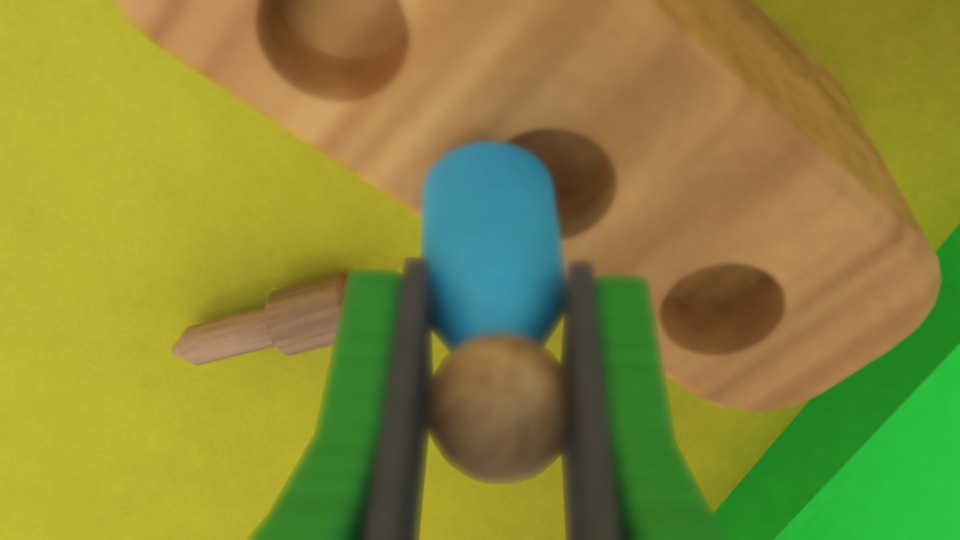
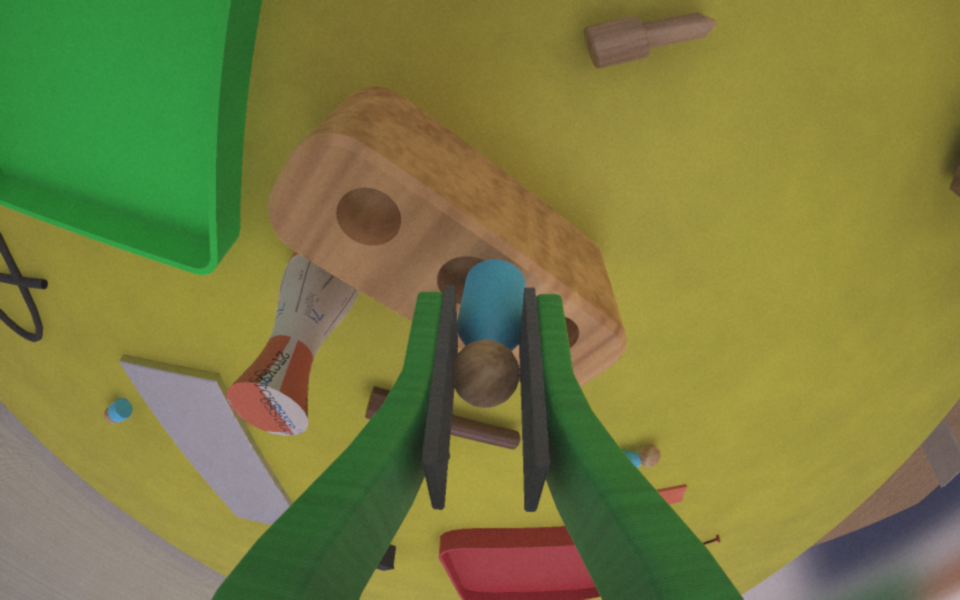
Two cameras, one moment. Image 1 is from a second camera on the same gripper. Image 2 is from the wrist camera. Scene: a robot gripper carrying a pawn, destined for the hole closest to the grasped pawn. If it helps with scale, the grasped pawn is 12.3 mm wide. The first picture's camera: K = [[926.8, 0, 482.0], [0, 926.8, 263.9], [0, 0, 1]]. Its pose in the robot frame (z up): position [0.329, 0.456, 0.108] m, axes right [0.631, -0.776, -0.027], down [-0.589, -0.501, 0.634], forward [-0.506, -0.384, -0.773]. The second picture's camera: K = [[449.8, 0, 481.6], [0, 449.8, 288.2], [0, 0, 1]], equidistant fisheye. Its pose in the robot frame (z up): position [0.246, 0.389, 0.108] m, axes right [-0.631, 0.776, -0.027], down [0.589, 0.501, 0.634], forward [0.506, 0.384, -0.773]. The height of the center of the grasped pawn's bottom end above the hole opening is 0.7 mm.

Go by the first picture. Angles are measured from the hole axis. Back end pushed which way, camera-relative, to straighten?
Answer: Toward the camera.
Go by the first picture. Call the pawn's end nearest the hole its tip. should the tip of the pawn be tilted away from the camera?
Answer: yes
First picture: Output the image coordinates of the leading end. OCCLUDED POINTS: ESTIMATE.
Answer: [487, 192]
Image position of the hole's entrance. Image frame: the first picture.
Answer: [548, 187]
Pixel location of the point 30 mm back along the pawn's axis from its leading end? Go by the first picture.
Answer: [503, 460]
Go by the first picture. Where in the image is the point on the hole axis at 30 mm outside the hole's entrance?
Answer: [560, 434]
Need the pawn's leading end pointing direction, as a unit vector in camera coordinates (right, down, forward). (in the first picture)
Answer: [-0.04, -0.69, 0.73]
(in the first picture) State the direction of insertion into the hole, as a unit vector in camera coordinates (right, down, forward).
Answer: [0.03, -0.63, 0.77]
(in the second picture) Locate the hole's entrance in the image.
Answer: [467, 281]
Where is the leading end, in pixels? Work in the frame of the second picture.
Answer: [495, 283]
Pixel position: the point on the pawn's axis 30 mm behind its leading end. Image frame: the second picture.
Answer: [482, 395]
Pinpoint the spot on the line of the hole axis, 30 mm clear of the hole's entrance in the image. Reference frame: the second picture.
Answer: [458, 400]
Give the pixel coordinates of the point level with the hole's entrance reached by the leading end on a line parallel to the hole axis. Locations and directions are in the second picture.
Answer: [495, 281]
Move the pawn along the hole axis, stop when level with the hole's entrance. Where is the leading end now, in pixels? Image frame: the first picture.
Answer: [487, 188]
